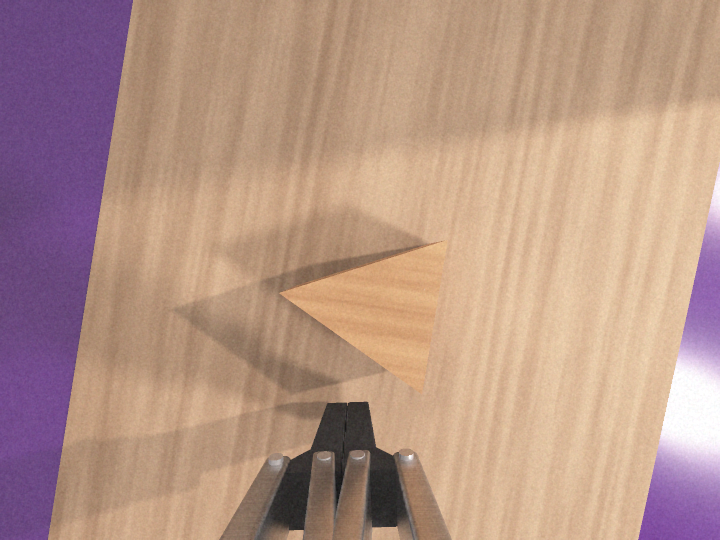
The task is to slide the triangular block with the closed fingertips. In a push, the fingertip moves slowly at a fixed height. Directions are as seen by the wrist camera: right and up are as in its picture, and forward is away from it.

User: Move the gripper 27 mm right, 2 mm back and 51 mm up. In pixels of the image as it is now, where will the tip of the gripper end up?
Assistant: (410, 306)

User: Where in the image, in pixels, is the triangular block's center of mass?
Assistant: (380, 303)

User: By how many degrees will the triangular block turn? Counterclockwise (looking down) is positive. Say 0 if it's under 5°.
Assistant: 46

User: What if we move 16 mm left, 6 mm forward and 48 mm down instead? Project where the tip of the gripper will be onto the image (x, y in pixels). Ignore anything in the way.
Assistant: (314, 522)

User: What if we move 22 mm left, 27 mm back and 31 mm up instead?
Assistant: (286, 367)
